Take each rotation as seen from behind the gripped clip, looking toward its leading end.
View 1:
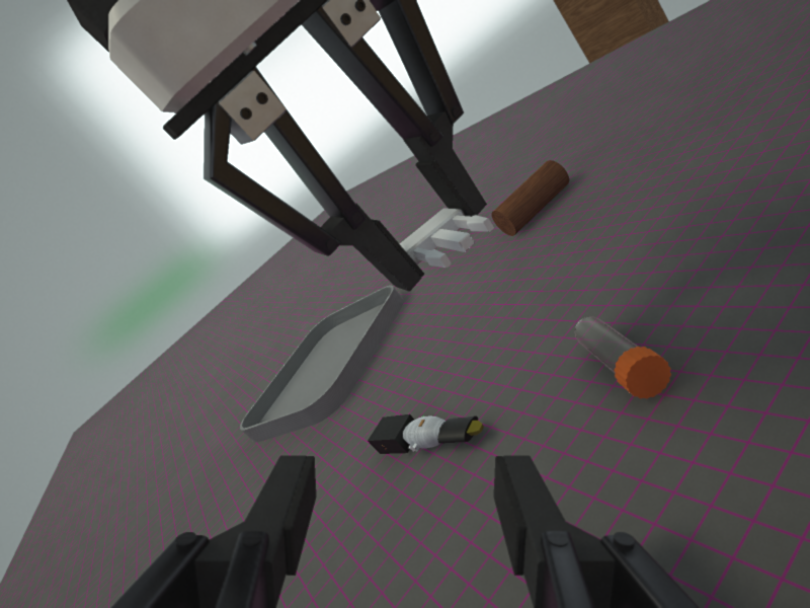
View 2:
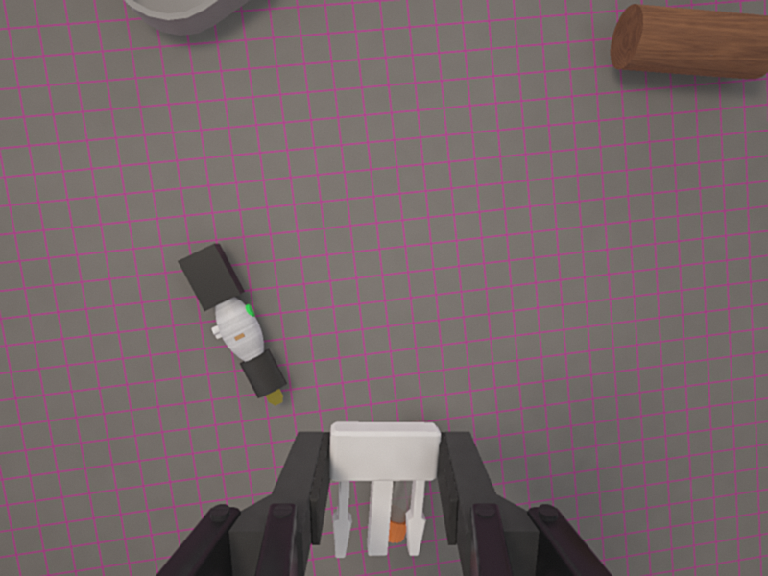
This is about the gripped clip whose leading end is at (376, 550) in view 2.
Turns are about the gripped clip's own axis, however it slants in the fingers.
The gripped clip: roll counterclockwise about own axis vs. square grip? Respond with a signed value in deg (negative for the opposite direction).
7.4

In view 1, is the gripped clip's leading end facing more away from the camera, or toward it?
toward
